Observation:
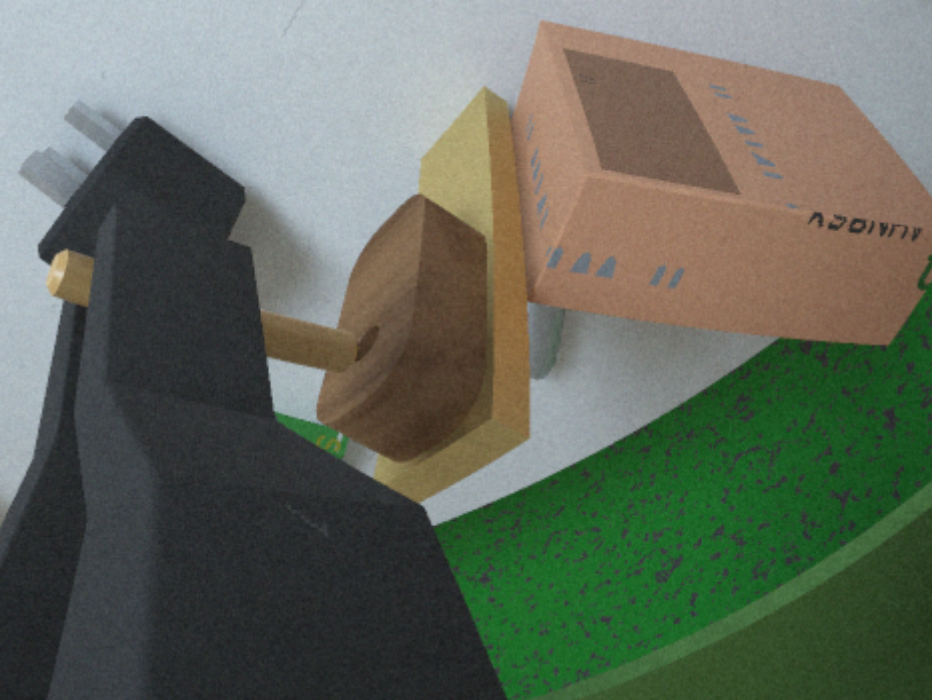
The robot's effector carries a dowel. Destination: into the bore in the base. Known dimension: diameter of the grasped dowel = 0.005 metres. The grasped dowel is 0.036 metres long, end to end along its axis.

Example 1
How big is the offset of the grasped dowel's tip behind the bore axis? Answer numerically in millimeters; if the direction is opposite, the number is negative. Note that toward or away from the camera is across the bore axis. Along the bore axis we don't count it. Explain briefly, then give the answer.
Leading end at (348, 353), bore at (365, 343)
Gap along the axis ≈ 12.3 mm
Pushed straight in, it lands at (427, 399)
Its miss has a component of 81.7 px toward the viewer
Scale that way ≈ 2.83 px/mm
Offset = 81.7 / 2.83 = 28.9 mm
Answer: -28.9
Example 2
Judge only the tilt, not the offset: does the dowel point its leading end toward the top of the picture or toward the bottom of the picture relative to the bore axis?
up
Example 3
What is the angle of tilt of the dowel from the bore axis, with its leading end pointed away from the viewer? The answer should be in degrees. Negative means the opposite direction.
14
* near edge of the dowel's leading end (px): (355, 357)
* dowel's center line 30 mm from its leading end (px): (104, 287)
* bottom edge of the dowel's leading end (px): (342, 367)
